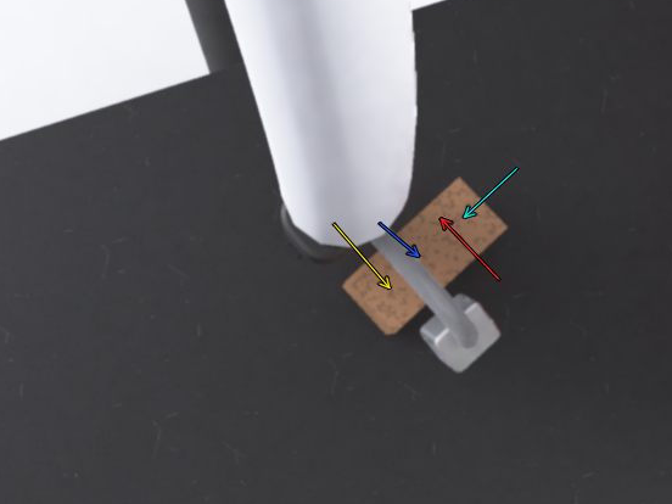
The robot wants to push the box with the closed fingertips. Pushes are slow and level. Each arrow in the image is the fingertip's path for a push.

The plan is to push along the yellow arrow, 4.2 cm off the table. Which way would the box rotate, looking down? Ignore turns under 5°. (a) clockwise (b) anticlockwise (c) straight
b
